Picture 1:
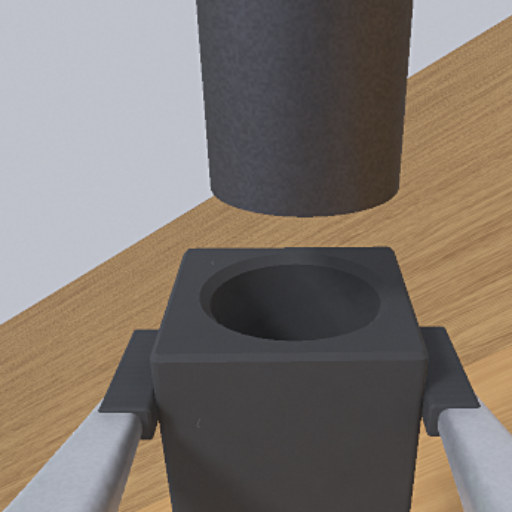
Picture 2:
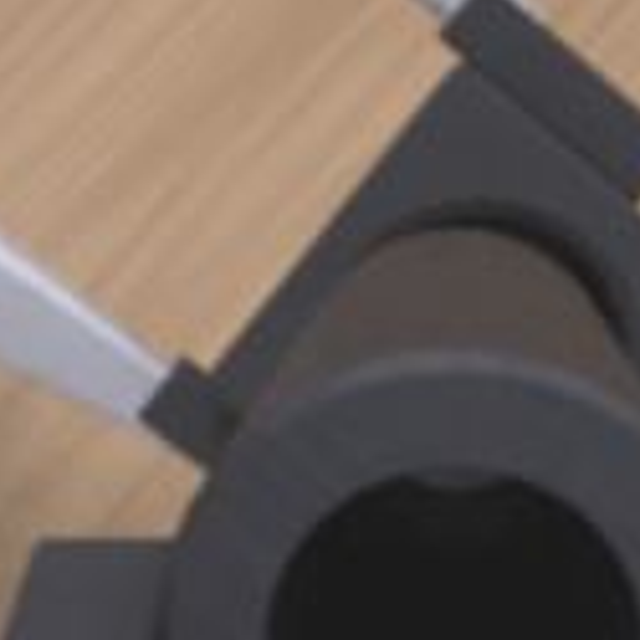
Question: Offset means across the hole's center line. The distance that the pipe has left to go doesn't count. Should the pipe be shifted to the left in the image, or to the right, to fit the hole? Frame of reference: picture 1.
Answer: It should be shifted to the left.

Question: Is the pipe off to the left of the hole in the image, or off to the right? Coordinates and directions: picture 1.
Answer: It's off to the right.

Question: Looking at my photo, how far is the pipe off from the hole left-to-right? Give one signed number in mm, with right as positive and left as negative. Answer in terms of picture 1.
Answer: +2.0 mm

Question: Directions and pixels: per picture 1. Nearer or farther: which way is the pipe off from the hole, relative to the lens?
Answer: Nearer

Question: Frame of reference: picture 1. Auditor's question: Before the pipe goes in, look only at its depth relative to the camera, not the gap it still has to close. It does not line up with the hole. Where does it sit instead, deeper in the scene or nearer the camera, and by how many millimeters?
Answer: Nearer the camera, 2.3 mm

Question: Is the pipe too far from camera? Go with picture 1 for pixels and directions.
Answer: No
